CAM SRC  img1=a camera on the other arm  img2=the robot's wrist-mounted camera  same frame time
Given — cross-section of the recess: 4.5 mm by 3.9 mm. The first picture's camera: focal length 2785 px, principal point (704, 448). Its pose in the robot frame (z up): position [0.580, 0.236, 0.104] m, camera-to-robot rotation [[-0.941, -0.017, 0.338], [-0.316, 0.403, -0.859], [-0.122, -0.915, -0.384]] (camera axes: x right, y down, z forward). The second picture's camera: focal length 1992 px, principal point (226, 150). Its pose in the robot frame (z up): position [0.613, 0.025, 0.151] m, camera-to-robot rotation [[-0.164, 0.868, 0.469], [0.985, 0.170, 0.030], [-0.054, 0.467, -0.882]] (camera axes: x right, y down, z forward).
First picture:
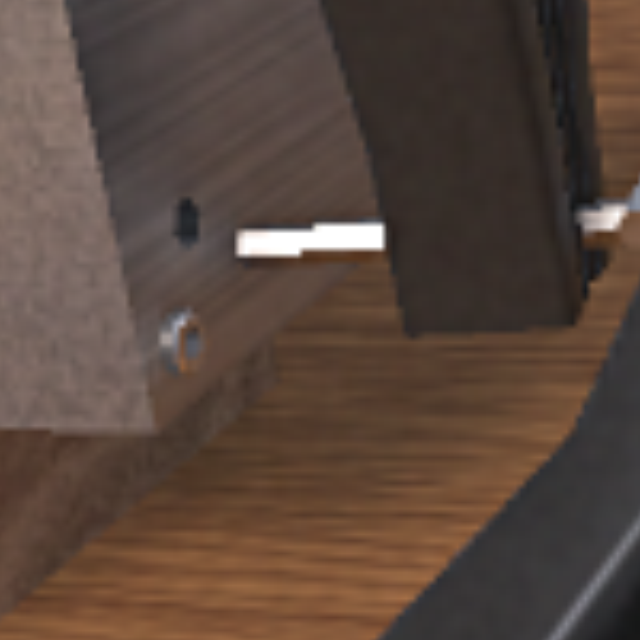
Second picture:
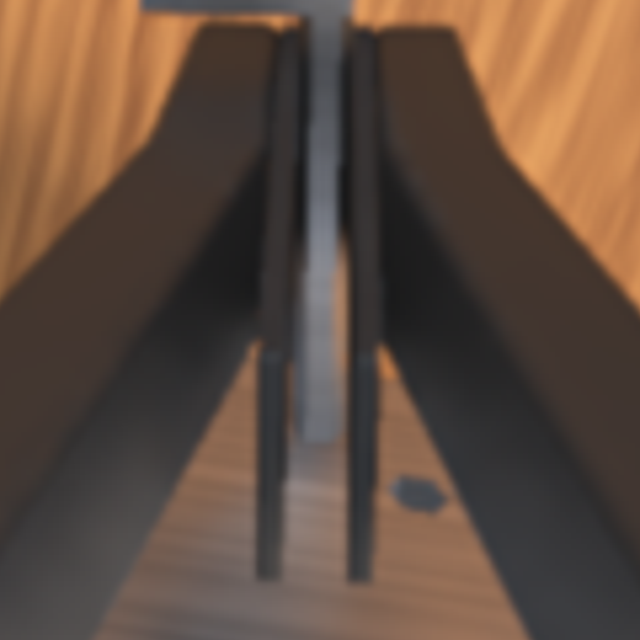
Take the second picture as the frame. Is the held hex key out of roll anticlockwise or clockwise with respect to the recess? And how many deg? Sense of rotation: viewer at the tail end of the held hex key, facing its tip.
Unclear from this view: somewhere between 16° clockwise and 18° anticlockwise. I'd look again from closer, or from another side.

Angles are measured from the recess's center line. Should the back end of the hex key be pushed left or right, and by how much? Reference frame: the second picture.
Right, 10°

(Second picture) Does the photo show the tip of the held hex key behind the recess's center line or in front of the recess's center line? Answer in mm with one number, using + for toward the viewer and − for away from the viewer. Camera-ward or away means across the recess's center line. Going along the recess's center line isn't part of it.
-3.6

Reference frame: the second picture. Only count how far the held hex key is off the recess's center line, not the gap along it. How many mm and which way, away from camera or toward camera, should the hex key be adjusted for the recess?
3.6 mm toward the camera.

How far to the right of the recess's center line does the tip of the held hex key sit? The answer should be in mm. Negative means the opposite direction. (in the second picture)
-8.0

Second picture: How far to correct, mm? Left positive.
-8.0 mm
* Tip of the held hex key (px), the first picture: (243, 248)
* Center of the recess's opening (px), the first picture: (187, 223)
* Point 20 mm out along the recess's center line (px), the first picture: (408, 220)
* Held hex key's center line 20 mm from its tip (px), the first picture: (471, 233)
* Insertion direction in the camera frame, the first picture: [-0.94, -0.02, 0.34]
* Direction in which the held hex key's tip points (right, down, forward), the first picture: [-0.98, 0.05, 0.19]
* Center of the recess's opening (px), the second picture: (418, 494)
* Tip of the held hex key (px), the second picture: (317, 432)
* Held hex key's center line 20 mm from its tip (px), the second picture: (323, 189)
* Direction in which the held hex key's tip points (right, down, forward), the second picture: [0.00, 0.88, 0.47]
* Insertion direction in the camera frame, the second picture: [-0.16, 0.87, 0.47]
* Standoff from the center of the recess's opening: 0.4 mm
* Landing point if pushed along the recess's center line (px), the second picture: (316, 436)
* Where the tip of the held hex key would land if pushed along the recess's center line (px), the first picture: (239, 248)
